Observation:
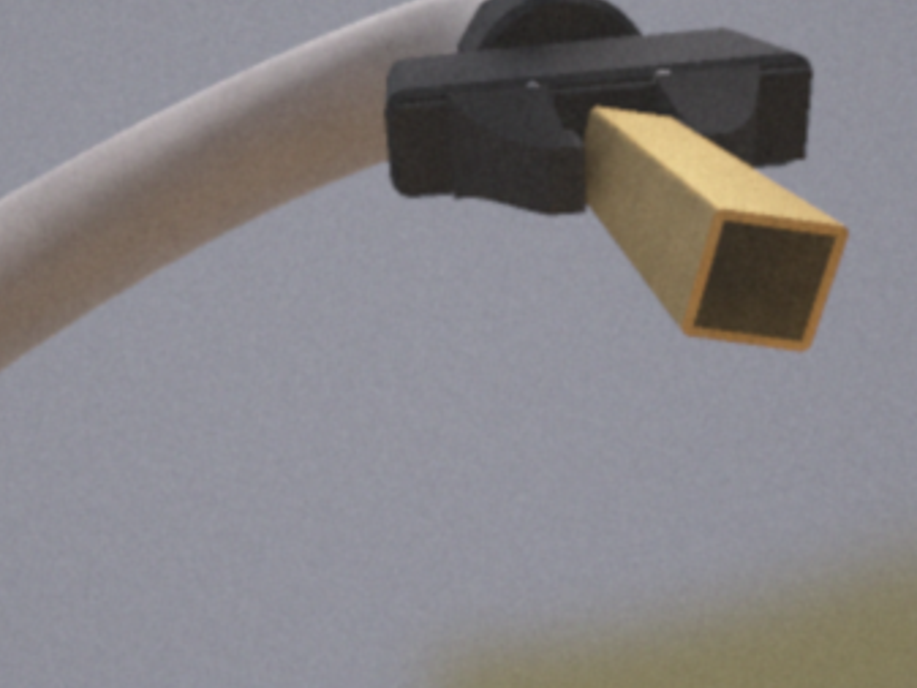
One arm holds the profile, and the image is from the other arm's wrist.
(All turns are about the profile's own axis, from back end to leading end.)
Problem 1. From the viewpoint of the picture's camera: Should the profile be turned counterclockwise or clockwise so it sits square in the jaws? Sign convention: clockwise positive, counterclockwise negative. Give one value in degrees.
-13
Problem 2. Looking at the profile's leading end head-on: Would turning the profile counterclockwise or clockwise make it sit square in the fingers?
counterclockwise
